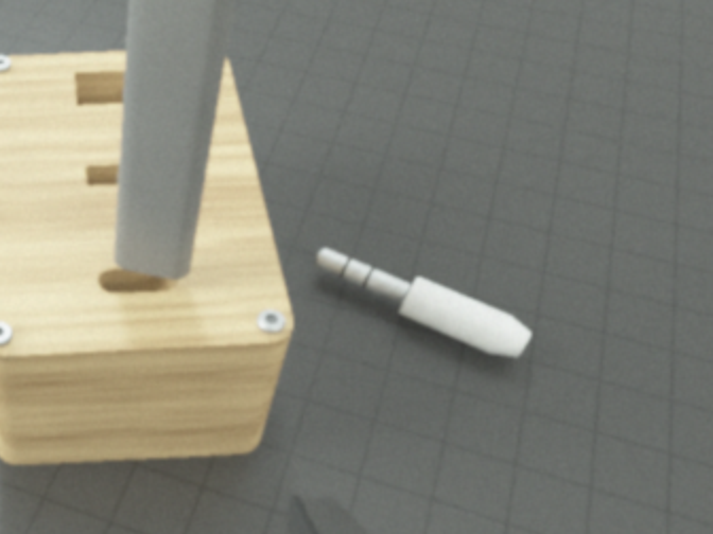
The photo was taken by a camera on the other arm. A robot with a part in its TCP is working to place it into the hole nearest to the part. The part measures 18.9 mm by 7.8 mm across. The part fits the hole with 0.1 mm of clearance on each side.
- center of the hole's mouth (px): (137, 279)
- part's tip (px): (151, 263)
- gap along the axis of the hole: 0.005 m
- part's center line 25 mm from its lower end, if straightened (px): (157, 181)
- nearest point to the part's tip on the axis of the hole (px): (138, 263)
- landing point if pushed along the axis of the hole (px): (150, 278)

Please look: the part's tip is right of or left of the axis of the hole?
right

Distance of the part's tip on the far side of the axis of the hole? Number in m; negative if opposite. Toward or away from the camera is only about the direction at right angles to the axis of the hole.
0.000

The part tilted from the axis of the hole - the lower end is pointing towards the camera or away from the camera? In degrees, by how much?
1 degree towards

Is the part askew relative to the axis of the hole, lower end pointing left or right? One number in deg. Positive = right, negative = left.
-2

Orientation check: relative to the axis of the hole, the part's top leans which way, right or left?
right

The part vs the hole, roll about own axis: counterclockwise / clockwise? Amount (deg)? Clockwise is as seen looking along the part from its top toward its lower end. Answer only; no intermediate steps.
18 degrees clockwise

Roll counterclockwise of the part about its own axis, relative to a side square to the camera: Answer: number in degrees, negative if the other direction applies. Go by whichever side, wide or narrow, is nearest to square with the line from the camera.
-8
